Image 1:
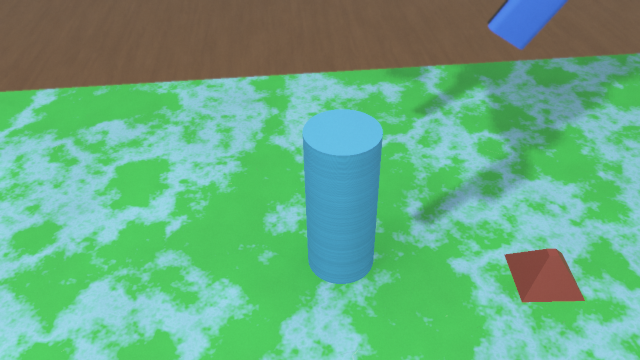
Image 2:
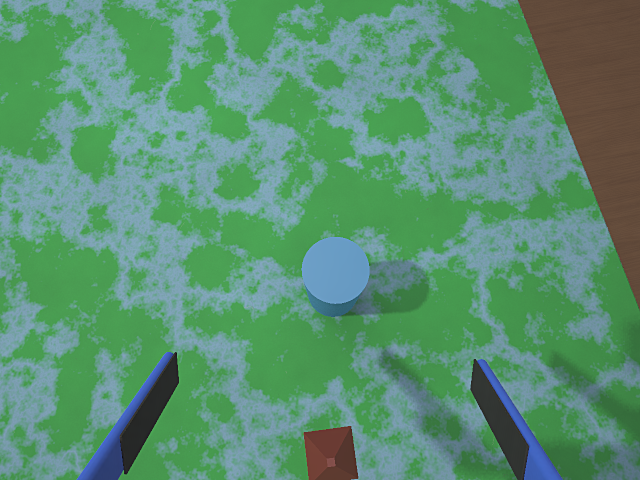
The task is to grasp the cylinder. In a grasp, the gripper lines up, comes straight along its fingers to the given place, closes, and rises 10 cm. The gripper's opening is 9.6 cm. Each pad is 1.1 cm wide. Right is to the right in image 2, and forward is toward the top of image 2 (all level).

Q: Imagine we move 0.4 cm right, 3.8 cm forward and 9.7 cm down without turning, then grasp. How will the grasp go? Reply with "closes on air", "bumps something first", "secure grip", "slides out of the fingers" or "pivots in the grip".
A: secure grip

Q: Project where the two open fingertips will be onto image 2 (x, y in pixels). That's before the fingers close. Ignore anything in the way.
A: (246, 292) and (416, 296)

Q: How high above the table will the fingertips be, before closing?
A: 5.7 cm

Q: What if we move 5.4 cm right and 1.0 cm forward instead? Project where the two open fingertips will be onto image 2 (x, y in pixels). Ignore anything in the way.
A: (343, 335) and (634, 341)

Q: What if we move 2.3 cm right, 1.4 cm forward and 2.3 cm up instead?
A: (237, 318) and (578, 326)
